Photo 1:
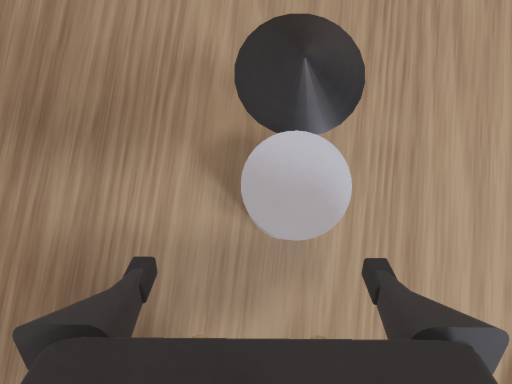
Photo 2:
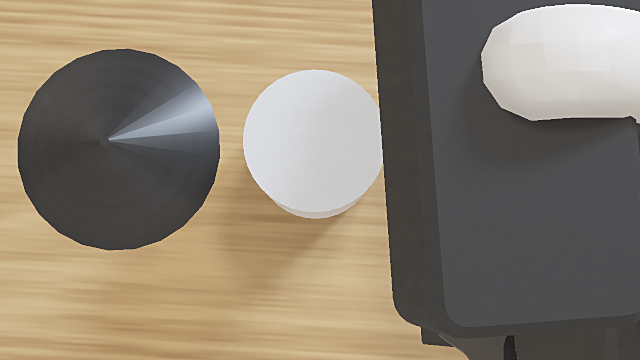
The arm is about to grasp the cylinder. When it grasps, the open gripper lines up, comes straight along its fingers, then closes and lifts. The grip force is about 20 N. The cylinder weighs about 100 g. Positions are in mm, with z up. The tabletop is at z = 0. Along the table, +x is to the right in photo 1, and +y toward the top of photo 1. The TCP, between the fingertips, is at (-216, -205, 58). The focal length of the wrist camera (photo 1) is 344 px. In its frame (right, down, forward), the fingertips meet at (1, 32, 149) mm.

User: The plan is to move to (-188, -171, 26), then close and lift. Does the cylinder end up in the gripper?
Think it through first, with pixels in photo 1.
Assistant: Open fingertips: (227, 195) and (393, 196)
Their height above the table: 26 mm
Way in: clear.
The fingers overlap it by 41 mm from their tips.
Width at the pads: 48 mm
Once gripped, the pads press on it head-on.
Weight: about 100 g
Center of mass: (290, 193)
The pads can hold that.
Answer: Yes.

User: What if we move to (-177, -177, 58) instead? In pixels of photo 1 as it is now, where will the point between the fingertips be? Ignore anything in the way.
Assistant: (346, 200)

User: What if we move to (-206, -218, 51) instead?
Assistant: (281, 294)
